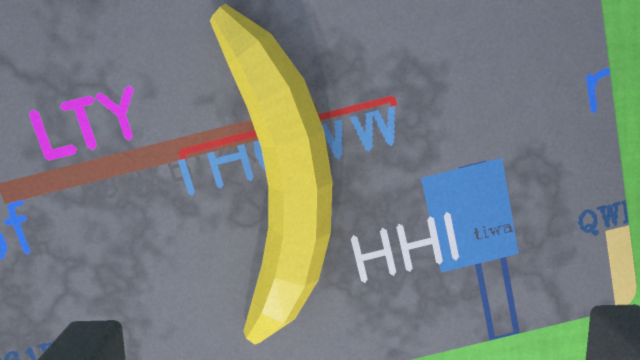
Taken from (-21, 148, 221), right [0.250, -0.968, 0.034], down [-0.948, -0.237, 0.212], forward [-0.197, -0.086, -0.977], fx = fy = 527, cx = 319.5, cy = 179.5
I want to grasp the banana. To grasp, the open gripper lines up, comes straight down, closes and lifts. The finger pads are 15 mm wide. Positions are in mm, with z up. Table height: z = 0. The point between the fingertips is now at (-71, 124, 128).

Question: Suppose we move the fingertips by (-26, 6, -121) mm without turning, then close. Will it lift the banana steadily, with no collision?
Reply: Yes.
